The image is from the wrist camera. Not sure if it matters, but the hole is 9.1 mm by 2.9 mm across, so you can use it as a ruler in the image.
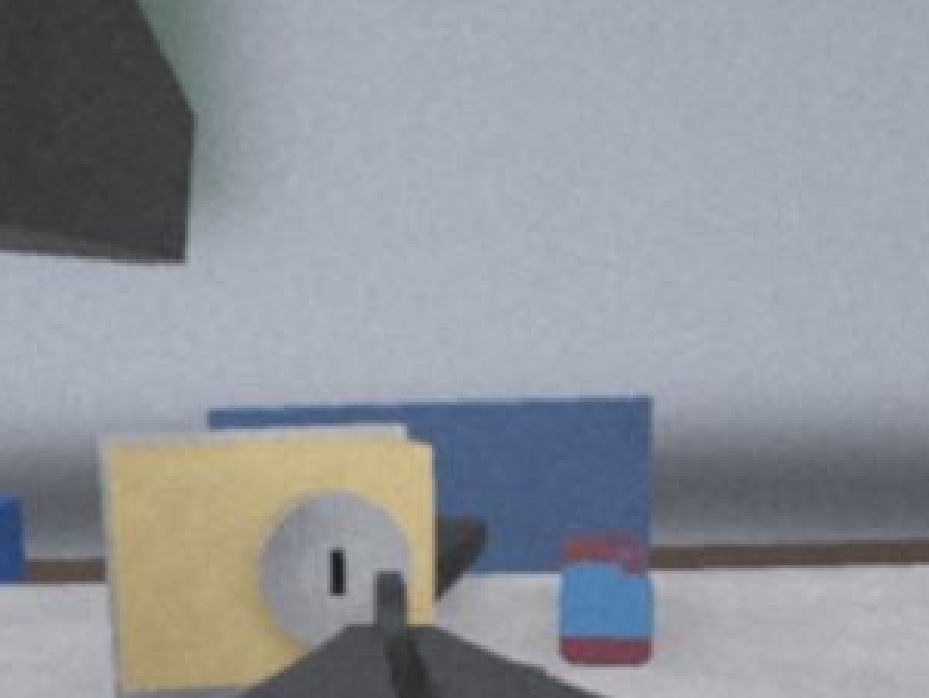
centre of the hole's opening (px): (337, 572)
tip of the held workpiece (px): (378, 612)
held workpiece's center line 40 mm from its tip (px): (389, 666)
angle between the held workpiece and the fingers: 0°
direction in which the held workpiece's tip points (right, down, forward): [0.00, -0.19, 0.98]
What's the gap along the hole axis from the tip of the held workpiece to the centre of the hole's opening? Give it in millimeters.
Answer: Unclear from nearly end-on: probably 26 to 52 mm. A side view would help.
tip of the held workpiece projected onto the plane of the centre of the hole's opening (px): (337, 572)
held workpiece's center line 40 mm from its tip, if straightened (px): (440, 671)
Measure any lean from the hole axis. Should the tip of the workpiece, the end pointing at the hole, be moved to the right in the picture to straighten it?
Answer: No
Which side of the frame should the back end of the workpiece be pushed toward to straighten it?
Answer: Right
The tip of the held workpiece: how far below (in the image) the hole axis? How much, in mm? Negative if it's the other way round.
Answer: 0
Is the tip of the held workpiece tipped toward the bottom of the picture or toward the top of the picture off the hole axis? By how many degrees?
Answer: down, 1°
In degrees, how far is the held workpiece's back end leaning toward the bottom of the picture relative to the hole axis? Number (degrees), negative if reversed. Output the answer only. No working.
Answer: -1
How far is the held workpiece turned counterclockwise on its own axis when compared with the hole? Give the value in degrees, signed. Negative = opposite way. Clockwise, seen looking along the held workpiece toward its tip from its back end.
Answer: -2
